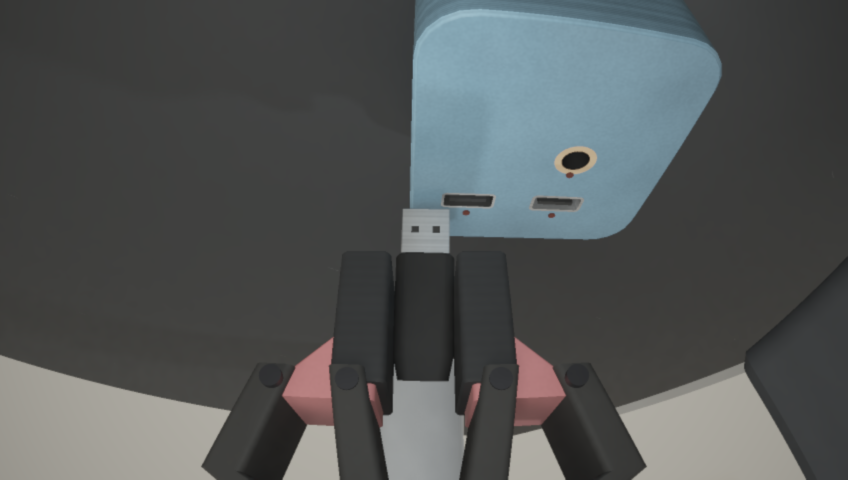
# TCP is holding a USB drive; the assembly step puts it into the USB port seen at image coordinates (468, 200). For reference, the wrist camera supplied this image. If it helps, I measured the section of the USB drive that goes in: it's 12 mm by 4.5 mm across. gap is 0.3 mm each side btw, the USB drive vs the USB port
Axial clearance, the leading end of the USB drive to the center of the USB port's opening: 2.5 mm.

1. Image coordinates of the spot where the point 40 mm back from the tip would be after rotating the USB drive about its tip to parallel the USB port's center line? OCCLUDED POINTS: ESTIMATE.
[425, 363]
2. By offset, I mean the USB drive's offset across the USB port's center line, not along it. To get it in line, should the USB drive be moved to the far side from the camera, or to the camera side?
To the camera side, 0.9 mm.
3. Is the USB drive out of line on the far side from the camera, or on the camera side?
On the far side from the camera, 0.9 mm.
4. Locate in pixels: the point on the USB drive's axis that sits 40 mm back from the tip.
[423, 369]
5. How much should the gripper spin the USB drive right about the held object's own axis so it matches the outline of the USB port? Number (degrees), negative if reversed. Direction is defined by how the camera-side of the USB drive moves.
2
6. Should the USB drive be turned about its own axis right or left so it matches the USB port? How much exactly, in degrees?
Right, 2°
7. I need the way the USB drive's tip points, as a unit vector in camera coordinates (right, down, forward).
[0.02, -0.95, 0.32]
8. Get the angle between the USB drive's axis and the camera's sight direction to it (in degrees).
68°
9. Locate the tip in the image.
[426, 211]
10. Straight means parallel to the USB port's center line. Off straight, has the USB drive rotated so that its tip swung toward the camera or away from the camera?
Toward the camera
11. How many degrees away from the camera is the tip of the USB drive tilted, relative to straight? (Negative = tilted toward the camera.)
-12°
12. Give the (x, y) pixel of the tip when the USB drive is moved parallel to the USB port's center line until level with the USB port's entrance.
[426, 203]
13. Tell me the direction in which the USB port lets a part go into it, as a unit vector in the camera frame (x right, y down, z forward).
[0.01, -0.86, 0.51]
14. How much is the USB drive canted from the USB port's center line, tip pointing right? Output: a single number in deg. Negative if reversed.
1
